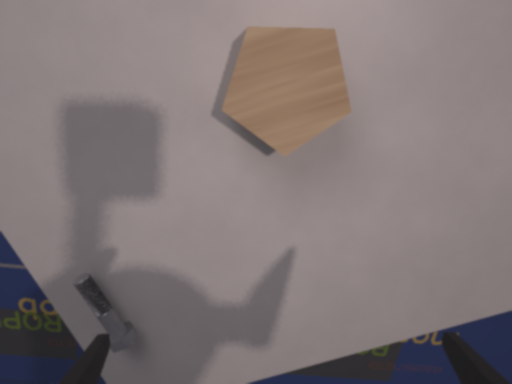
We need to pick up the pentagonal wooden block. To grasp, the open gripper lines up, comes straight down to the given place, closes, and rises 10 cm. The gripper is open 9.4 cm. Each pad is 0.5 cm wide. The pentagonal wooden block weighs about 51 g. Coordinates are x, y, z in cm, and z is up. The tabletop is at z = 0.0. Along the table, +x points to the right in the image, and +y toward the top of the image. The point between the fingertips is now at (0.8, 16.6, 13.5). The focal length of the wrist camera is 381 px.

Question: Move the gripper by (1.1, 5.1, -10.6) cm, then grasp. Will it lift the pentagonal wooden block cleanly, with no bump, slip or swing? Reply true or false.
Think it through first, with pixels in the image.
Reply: Open fingertips: (189, 95) and (381, 98)
Their height above the table: 2.8 cm
Way in: clear.
The fingers overlap it by 0.3 cm from their tips.
Width at the pads: 6.0 cm
Once gripped, the pads press on it about 20° from head-on.
Weight: about 51 g
Center of mass: (284, 85), 0.5 cm horizontally from the middle of where it's gripped
The pads can hold that.
Answer: true

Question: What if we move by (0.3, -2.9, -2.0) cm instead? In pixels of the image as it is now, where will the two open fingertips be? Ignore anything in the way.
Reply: (148, 360) and (409, 358)

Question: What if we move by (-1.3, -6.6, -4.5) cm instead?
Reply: (133, 378) and (340, 376)

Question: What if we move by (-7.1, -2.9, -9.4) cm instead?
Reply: (39, 252) and (217, 252)

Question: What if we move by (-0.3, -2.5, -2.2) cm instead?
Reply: (132, 346) and (392, 345)

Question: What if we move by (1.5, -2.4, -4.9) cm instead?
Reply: (192, 294) and (411, 294)
